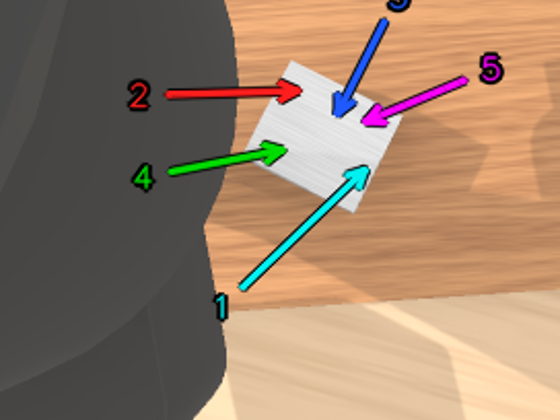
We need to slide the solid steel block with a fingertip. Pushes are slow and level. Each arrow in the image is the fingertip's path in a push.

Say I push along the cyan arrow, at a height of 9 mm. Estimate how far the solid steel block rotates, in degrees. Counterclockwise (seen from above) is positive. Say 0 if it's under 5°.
45
